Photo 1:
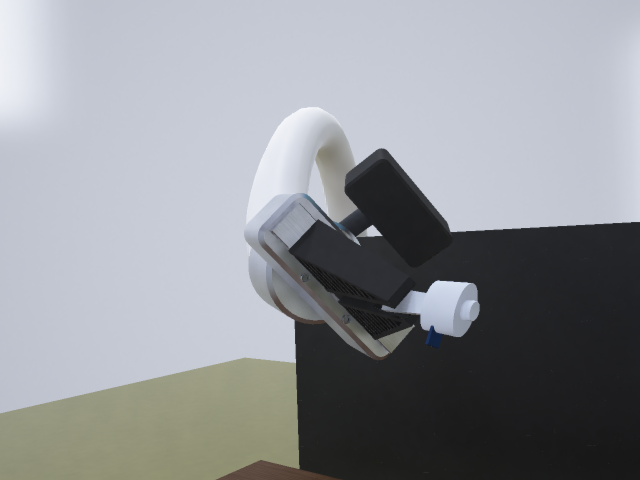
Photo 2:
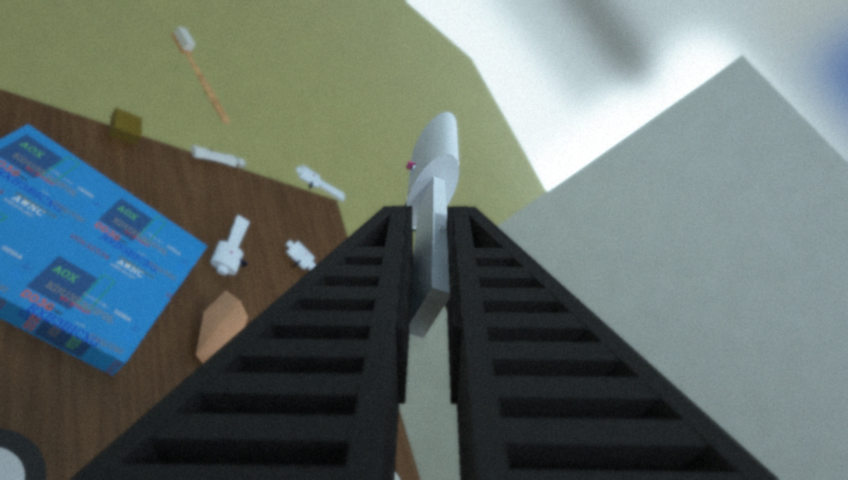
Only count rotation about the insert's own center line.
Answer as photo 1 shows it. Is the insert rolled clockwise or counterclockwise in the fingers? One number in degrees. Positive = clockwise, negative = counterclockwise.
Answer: -23.1

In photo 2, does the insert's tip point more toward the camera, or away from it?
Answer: away

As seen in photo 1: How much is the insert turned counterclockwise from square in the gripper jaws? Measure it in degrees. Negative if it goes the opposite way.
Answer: 23.1
